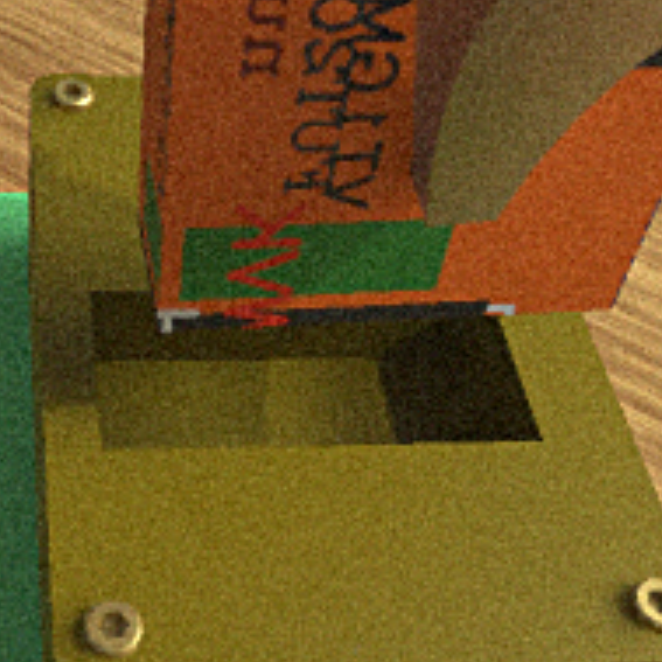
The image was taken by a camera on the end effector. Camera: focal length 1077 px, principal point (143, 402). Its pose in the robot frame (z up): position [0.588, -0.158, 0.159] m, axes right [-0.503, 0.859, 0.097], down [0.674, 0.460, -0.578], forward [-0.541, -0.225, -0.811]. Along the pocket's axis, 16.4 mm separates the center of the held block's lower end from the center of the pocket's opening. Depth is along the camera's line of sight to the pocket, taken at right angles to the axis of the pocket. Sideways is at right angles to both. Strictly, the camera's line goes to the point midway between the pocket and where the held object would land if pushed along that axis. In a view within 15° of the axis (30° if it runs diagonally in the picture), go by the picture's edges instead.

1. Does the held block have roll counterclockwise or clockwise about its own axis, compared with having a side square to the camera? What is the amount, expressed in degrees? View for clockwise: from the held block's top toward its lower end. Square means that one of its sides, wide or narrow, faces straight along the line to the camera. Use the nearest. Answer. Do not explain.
22° counterclockwise
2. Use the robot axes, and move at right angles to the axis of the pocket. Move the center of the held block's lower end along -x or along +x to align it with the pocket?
+x
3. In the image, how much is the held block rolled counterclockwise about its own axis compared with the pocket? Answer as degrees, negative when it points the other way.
1
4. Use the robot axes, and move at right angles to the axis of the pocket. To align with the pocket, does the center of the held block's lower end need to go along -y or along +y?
-y
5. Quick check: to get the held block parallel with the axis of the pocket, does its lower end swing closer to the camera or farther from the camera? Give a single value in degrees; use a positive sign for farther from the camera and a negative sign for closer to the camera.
7
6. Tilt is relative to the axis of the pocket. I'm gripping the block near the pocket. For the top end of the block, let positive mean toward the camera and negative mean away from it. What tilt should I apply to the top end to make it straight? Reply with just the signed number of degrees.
7
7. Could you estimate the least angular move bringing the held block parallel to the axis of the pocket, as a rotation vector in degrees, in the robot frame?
[-8, 6, 0]
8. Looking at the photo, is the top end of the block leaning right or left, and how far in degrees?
Left, 7°
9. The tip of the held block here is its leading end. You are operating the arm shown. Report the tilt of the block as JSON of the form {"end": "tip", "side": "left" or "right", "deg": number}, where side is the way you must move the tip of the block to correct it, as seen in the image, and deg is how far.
{"end": "tip", "side": "left", "deg": 7}
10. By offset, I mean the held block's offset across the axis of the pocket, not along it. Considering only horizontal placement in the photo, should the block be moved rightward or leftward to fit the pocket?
It should be moved leftward.
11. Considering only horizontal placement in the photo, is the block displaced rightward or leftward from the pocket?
It's displaced rightward.
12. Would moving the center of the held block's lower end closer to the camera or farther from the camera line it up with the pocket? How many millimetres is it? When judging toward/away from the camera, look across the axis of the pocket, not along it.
0.9 mm closer
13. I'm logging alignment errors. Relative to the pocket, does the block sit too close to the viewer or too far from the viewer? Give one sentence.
It sits too far from the viewer.
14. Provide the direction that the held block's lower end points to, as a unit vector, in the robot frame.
[0.10, 0.13, -0.99]
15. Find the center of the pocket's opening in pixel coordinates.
(310, 363)
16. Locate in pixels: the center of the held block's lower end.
(365, 264)
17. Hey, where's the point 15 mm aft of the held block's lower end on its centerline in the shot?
(395, 133)
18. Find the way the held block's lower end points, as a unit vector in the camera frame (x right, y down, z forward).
[-0.03, 0.70, 0.72]
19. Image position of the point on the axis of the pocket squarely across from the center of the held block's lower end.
(346, 264)
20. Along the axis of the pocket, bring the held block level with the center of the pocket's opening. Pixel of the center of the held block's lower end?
(327, 363)
